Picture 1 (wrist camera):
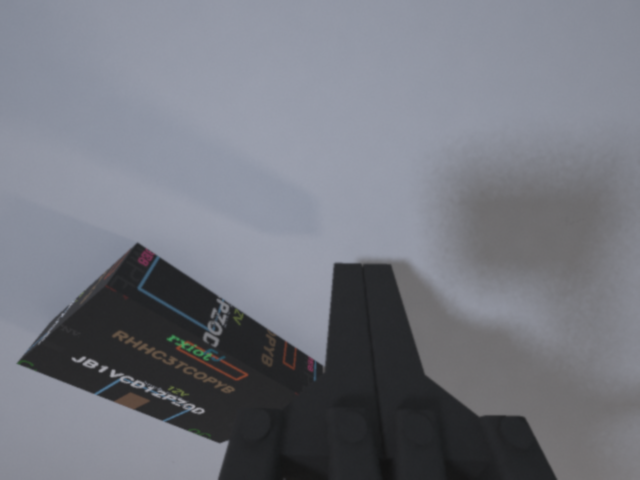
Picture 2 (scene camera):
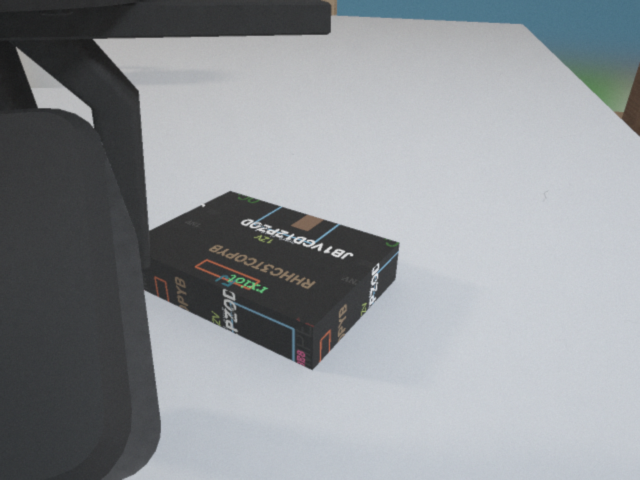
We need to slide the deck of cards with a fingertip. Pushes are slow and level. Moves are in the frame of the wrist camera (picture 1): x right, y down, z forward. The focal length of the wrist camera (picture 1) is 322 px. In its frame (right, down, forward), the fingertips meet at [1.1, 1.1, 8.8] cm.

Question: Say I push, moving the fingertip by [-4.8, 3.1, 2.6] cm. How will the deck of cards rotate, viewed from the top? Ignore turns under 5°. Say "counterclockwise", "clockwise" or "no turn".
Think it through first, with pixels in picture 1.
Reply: The push goes from [360, 280] to [215, 357].
In picture 1, it goes mostly left.
The center of mass is at [187, 364]. Projected to the push's height, it's at [184, 373].
The push's line passes through the center of mass.
Pushing left, through the center of mass, slides it with almost no turn.
Answer: no turn

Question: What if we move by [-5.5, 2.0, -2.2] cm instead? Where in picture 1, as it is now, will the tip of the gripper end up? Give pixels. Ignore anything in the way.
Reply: [106, 391]

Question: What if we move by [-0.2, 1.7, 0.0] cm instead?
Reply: [354, 341]

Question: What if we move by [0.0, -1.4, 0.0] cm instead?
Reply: [360, 229]

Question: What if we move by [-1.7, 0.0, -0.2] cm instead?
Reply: [296, 280]
